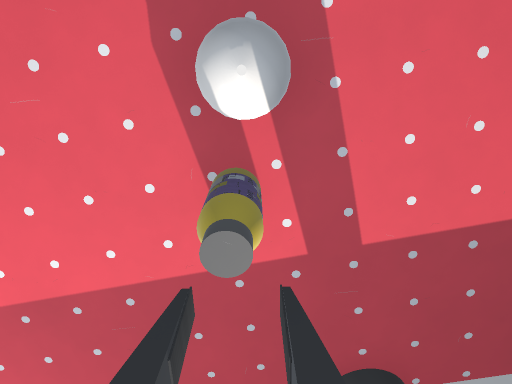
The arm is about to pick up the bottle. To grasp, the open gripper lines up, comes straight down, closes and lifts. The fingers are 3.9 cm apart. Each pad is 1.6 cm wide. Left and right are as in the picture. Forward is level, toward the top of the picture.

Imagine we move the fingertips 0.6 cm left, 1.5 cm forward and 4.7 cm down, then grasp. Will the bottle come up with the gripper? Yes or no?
Yes
